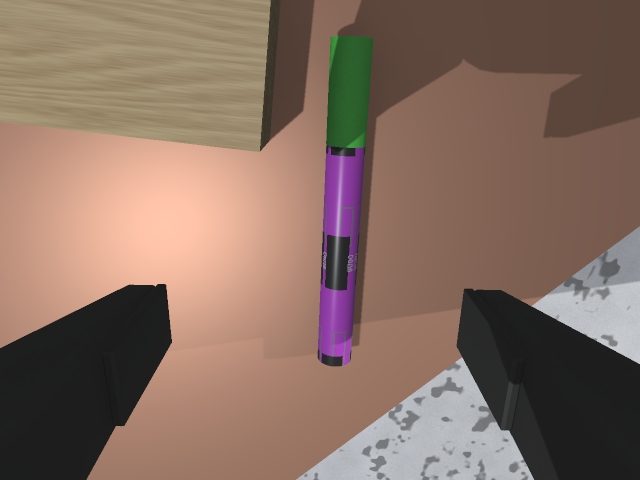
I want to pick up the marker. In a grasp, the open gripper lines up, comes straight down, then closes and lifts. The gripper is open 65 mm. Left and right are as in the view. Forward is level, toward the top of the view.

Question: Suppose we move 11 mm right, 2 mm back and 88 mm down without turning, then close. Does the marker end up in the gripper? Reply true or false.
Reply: false

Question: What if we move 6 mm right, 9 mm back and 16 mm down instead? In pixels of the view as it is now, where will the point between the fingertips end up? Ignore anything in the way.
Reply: [337, 318]

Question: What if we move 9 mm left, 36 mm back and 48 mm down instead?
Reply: [289, 342]

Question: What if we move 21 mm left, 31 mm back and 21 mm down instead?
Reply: [244, 376]
